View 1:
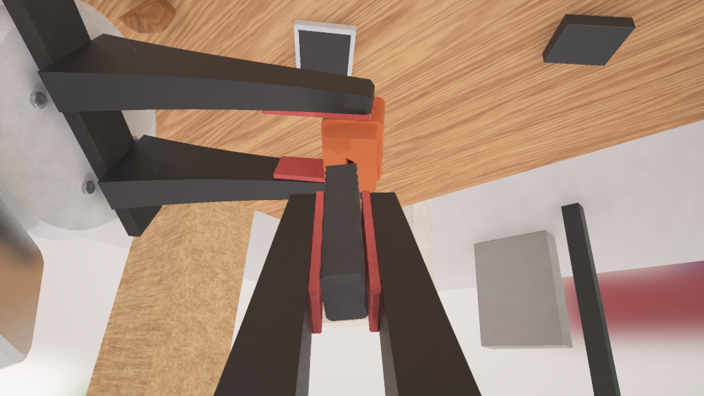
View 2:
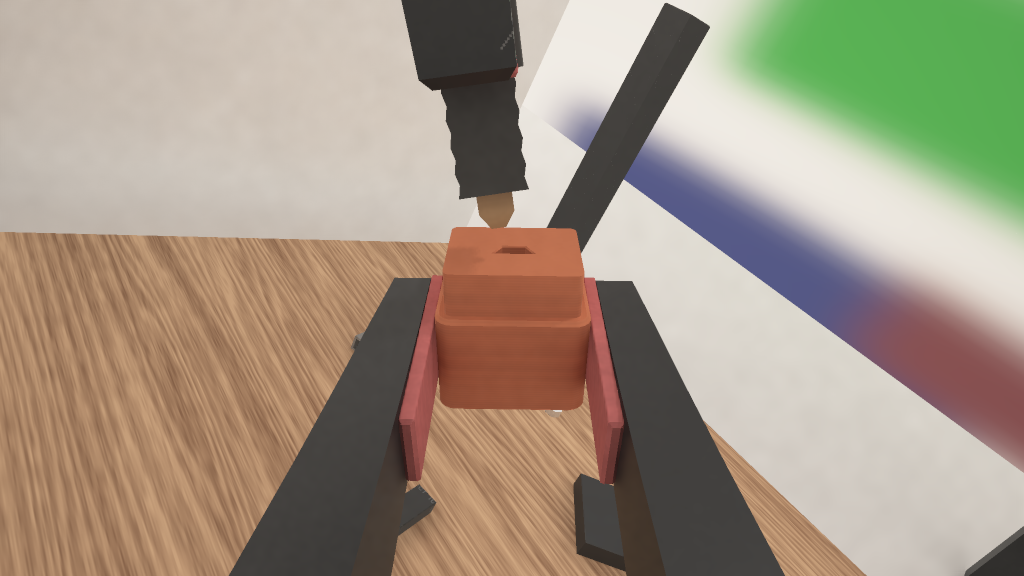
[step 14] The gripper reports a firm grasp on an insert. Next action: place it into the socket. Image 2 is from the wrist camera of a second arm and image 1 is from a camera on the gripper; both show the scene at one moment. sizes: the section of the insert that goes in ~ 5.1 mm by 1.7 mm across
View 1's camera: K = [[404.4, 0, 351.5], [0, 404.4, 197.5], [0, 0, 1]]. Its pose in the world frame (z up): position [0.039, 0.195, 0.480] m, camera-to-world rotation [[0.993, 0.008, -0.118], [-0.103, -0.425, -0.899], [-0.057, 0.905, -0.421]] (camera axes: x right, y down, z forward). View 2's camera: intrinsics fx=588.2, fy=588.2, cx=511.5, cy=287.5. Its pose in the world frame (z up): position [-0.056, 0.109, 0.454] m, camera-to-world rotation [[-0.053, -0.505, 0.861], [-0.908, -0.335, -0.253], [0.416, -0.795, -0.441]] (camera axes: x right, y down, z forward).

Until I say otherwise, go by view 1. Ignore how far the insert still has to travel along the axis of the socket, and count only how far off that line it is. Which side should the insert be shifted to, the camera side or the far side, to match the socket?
The far side, 1.9 mm.
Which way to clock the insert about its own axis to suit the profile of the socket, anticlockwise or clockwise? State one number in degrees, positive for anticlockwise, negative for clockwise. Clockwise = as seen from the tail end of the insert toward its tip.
-5
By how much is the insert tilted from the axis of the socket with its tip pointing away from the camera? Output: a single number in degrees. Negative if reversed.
9
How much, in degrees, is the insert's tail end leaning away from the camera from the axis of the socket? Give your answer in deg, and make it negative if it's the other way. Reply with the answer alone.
-9
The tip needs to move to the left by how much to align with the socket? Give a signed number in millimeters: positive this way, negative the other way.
-2.1
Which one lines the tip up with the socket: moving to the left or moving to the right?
right
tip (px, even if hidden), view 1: (342, 169)
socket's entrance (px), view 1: (349, 166)
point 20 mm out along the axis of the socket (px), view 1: (342, 211)
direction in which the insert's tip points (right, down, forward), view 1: [-0.03, -0.54, 0.84]
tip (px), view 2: (498, 227)
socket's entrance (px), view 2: (513, 249)
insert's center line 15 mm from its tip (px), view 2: (483, 122)
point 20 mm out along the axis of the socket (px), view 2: (515, 117)
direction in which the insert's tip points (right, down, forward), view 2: [0.13, 0.91, 0.39]
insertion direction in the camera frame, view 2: [-0.01, 0.86, 0.51]
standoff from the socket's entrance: 4.5 mm
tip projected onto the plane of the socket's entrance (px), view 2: (498, 254)
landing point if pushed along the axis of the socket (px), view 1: (344, 160)
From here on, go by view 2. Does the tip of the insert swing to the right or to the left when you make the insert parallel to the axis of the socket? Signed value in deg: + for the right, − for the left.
-8
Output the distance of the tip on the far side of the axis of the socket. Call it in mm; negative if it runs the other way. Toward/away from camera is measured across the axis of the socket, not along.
-1.7
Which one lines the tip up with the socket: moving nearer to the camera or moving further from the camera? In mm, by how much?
further, 1.7 mm
